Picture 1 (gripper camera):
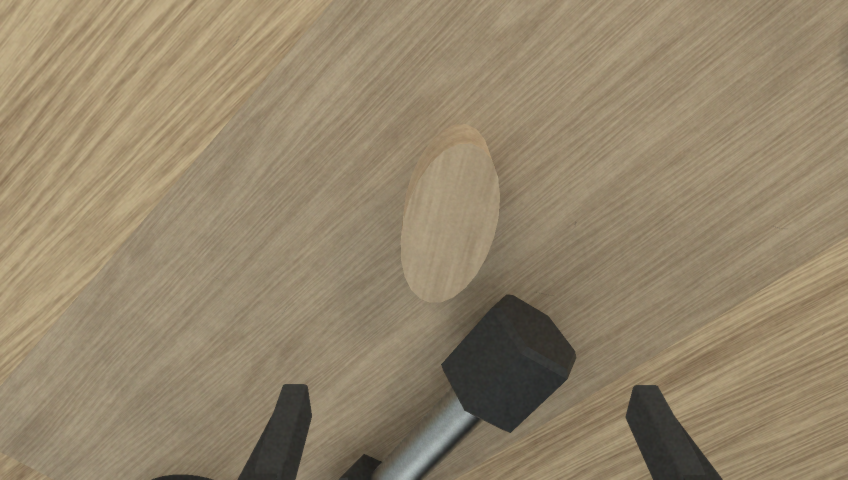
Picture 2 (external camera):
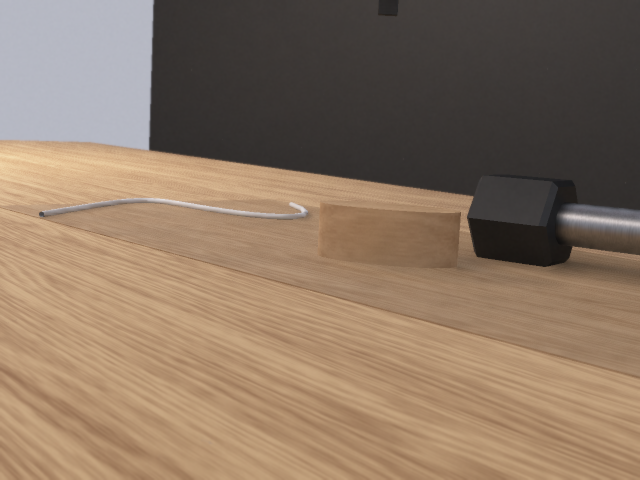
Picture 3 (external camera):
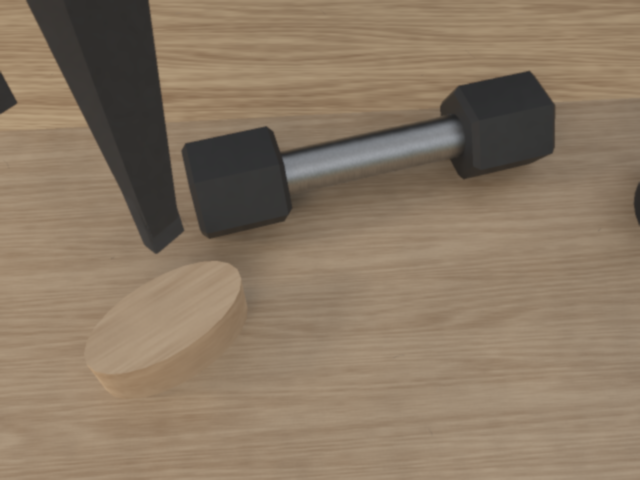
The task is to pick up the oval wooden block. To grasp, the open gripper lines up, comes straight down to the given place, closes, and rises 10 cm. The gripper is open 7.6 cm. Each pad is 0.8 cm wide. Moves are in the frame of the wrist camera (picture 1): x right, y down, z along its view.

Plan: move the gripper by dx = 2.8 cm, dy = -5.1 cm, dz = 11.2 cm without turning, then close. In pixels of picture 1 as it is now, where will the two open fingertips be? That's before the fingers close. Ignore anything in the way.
[425, 212] and [591, 212]

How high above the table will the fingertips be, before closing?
1.2 cm

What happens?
A finger hits the oval wooden block on the way in.

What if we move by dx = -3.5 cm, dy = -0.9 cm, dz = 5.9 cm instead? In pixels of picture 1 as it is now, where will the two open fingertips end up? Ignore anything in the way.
[249, 323] and [463, 324]

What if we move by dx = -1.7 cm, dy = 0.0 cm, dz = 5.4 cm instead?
[296, 350] and [515, 351]

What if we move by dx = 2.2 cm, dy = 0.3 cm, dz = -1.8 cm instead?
[396, 442] and [771, 443]

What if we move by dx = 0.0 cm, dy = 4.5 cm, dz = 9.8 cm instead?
[361, 433] and [536, 433]
